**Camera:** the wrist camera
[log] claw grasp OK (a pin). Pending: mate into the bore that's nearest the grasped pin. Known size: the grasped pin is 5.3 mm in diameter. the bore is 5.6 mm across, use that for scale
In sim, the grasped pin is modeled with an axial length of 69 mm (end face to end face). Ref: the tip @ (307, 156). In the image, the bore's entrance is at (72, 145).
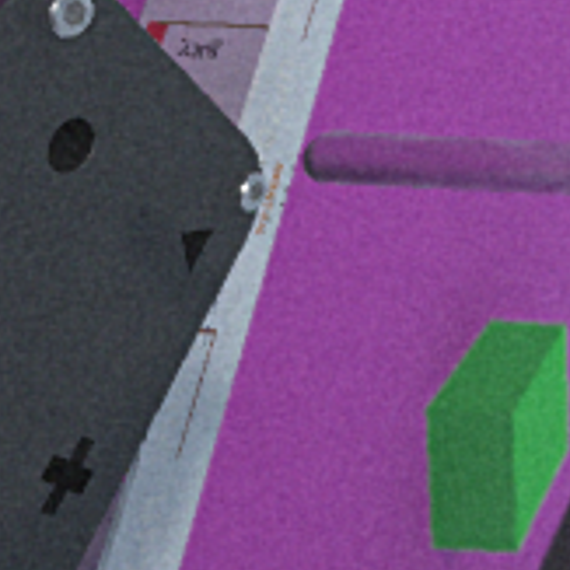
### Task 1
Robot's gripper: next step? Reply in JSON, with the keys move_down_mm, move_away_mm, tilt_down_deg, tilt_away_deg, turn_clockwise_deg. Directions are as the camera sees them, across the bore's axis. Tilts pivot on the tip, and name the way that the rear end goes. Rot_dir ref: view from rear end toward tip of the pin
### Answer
{"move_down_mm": 0.0, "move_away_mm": 0.0, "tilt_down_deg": 0, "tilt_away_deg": 0, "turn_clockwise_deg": 0}
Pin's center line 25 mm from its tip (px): (544, 167)
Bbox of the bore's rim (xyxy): [49, 118, 95, 173]
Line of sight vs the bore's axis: 50.1 degrees
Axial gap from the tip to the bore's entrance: 24.8 mm
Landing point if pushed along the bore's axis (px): (73, 145)
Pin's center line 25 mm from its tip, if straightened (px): (544, 167)
